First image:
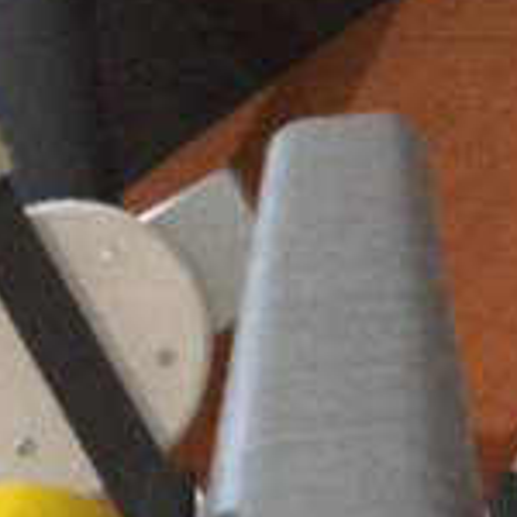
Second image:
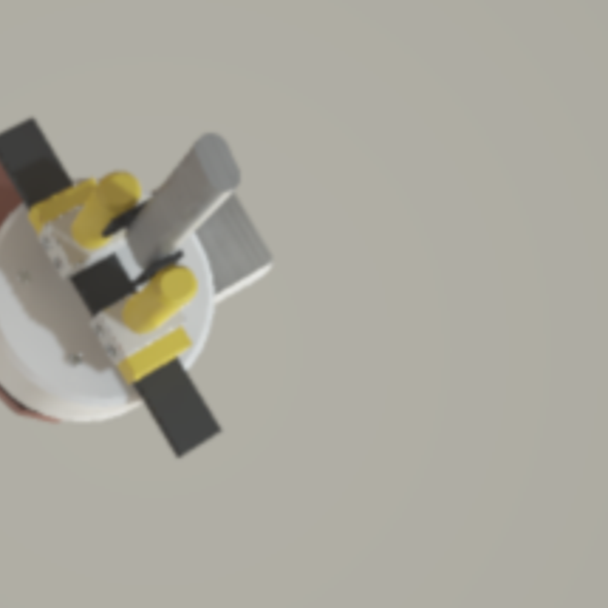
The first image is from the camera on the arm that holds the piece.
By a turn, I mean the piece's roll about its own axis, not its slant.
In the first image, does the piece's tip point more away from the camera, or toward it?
Away
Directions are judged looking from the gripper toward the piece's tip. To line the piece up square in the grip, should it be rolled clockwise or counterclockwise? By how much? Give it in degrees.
Clockwise, 6°
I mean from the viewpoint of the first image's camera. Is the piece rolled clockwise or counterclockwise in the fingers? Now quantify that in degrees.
Counterclockwise, 6°
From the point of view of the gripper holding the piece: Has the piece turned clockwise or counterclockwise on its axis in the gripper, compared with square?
Counterclockwise
